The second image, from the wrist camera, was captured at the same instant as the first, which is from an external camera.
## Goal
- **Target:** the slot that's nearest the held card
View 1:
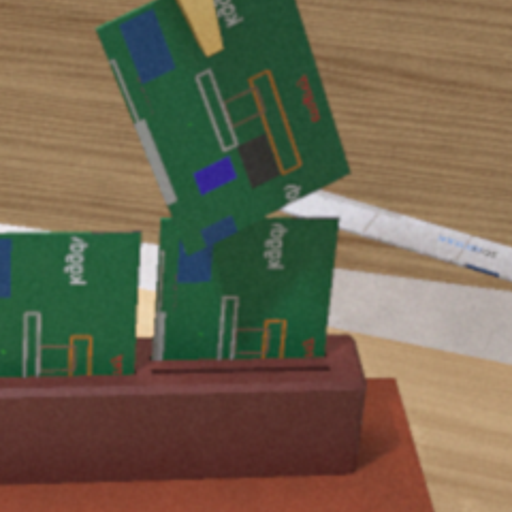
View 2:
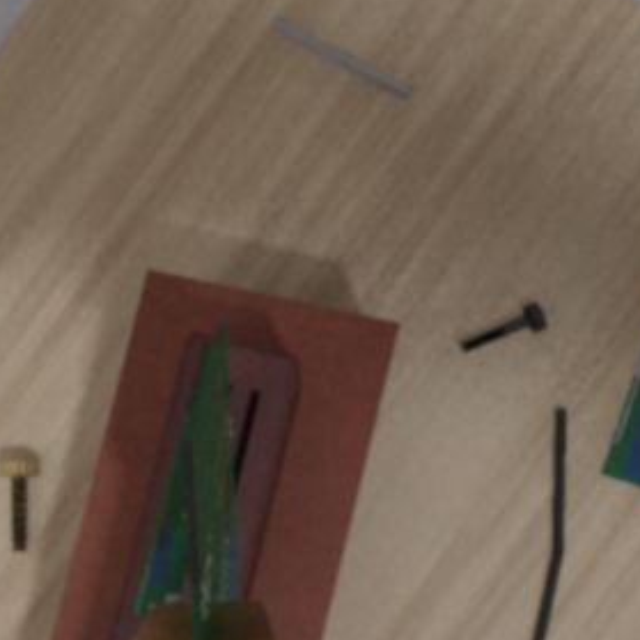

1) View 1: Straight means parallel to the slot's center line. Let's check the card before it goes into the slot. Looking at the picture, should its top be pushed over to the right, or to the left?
Right
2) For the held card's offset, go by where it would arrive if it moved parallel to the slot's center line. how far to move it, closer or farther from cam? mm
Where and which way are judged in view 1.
farther, 3.7 mm
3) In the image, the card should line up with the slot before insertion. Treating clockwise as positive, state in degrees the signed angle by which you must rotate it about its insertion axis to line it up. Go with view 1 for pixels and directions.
+15°
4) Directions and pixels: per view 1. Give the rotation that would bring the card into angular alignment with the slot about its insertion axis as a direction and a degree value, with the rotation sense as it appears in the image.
clockwise 15 deg
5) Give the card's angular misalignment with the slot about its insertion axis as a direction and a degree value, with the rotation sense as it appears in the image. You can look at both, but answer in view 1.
anticlockwise 15 deg
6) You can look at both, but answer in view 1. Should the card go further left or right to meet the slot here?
left
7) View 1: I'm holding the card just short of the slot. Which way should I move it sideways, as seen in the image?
Left.
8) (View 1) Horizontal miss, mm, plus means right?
4.3 mm
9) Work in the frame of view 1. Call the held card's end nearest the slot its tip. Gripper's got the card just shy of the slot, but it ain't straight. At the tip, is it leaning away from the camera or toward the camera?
Away
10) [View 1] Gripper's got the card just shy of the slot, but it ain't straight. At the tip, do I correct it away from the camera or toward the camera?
Toward
